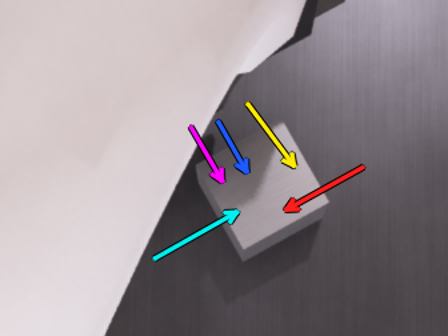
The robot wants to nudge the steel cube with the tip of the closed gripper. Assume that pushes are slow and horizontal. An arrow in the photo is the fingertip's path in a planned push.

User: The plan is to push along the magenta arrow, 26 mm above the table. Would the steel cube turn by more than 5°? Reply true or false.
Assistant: true
